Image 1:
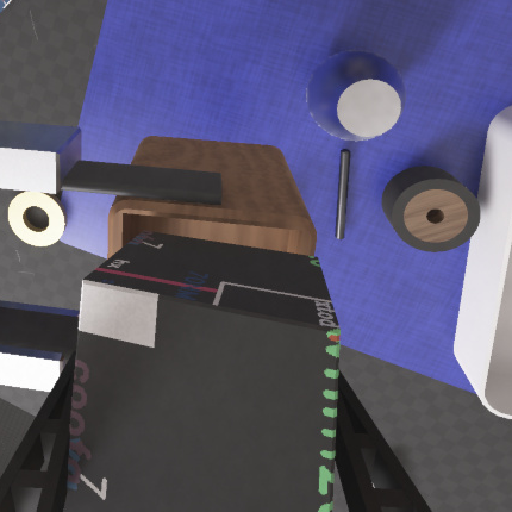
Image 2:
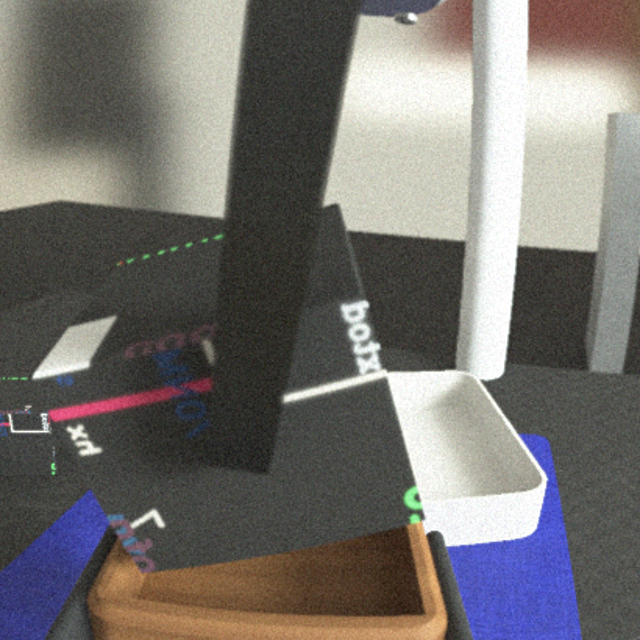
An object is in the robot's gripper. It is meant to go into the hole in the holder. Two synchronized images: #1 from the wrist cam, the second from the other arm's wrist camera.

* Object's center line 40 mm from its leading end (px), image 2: x=218, y=304
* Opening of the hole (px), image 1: x=204, y=297
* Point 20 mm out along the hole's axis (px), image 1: x=203, y=347
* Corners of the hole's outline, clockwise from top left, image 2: x=172, y=456, x=394, y=468, x=425, y=615, x=104, y=593
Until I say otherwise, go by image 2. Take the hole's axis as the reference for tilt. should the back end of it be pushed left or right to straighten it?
right
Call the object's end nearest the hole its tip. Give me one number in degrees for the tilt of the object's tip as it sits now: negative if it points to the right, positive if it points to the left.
-18°
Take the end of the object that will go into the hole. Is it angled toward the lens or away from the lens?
Away from the lens
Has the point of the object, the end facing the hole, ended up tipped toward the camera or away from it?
Away from it
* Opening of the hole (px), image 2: x=273, y=526
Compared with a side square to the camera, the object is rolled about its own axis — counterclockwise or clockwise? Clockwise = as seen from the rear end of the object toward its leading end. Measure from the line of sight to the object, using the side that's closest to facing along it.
Clockwise
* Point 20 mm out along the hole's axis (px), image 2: x=275, y=446
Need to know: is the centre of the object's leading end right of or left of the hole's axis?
Right
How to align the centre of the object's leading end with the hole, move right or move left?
Left
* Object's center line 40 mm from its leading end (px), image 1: x=196, y=421
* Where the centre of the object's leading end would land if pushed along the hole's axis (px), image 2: x=280, y=514
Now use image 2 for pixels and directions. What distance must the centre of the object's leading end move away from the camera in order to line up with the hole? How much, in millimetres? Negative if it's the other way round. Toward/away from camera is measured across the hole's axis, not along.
-5.0
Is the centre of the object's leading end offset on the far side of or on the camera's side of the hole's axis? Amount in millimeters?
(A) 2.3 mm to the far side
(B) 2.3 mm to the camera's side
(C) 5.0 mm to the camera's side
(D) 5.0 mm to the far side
D
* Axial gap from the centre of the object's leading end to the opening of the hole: 12.5 mm
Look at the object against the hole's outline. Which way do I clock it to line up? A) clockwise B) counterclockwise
A
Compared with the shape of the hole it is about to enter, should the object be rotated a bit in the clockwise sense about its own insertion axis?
Yes
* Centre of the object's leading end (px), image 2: x=280, y=467
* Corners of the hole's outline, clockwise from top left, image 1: x=122, y=212, x=302, y=230, x=282, y=377, x=119, y=356
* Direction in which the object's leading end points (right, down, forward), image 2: [0.27, 0.94, 0.22]
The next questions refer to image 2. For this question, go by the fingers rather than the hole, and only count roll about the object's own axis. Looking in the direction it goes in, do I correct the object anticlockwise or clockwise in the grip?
anticlockwise
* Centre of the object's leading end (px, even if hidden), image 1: x=220, y=331
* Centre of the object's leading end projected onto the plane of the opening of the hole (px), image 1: x=219, y=301
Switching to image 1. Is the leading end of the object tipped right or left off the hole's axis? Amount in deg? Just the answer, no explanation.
Right, 9 degrees
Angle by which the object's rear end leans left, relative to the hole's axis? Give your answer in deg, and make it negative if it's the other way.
9
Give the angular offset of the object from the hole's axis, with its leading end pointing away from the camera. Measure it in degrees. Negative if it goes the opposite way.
19
